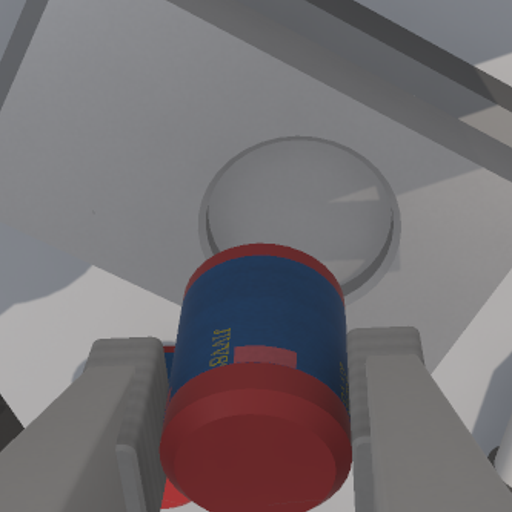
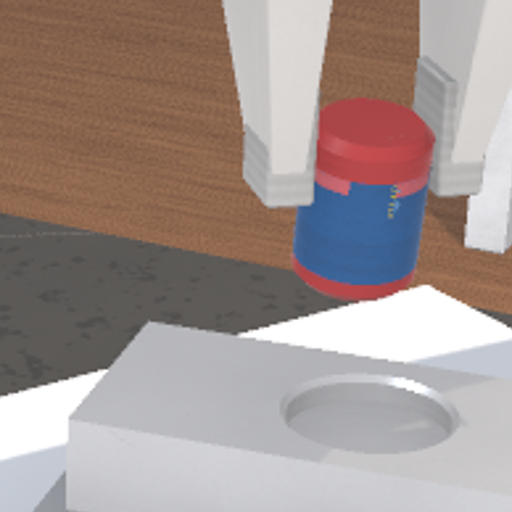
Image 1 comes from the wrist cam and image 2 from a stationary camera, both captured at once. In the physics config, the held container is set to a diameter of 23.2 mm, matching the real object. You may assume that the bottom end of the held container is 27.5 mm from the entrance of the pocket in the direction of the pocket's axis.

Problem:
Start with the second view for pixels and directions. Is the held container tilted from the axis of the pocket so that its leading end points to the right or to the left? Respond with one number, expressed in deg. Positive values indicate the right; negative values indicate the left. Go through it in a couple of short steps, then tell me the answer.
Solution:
Leading end at (351,275)
30 mm back along its center line: (371,131)
If it were straight, that would be at (363,121)
The difference has a component of 8.3 px to the right
At about 5.55 px/mm, that's 8.3 / 5.55 = 1.5 mm
Its back end leans asin(1.5 / 30) = 3° that way, so its leading end points to the left
Answer: -3

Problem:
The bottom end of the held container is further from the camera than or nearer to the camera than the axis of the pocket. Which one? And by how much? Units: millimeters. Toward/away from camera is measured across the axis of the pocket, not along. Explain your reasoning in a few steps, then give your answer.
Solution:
The second view: leading end at (351,275), pocket at (369,412)
The first view: leading end at (264,299), pocket at (299,230)
Let g be the gap along the axis, d the offset away from the second view's camera, and s the offset to the right in the second view
s ≈ -5.3 mm
In the second view it looks 25.4 mm out along the axis: 0.9 g + 0.44 d = 25.4
In the first view it looks 10.2 mm out along the axis: 0.47 g - 0.85 d + 0.24 s = 10.2
Solving: g = 27.4 mm, d = 1.7 mm
Answer: Further, 1.7 mm

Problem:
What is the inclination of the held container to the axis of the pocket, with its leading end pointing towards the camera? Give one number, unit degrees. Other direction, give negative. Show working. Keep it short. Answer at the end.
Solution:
Leading end at (351,275)
30 mm back along its center line: (371,131)
If it were straight, that would be at (363,121)
The difference has a component of 7.2 px nearer to the camera
At about 1.81 px/mm, that's 7.2 / 1.81 = 4.0 mm
Its back end leans asin(4.0 / 30) = 8° that way, so its leading end points further from the camera
Answer: -8
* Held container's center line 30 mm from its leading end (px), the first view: (255,459)
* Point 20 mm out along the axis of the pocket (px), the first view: (297,290)
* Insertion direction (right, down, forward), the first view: [0.04, -0.45, 0.89]
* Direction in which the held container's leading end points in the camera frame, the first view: [0.03, -0.57, 0.82]
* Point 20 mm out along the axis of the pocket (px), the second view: (377,317)
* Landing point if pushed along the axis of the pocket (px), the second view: (342,406)
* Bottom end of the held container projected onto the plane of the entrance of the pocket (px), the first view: (271,213)
